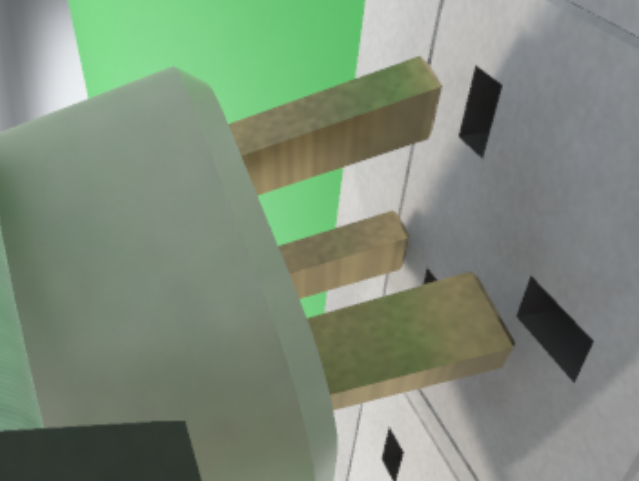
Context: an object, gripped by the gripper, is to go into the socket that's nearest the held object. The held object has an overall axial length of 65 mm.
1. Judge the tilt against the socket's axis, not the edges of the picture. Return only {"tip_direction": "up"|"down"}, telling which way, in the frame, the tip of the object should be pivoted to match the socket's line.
{"tip_direction": "down"}
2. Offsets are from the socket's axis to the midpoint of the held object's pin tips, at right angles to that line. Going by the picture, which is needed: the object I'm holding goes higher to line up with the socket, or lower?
lower
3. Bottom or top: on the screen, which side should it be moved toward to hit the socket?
bottom
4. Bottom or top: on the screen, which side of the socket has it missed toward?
top
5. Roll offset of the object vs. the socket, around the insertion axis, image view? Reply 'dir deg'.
cw 19
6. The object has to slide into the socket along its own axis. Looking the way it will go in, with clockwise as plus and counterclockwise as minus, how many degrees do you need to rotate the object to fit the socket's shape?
-19°
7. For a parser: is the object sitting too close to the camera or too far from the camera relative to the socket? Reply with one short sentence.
It is too far from the camera.
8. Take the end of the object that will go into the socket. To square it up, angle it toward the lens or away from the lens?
Away from the lens
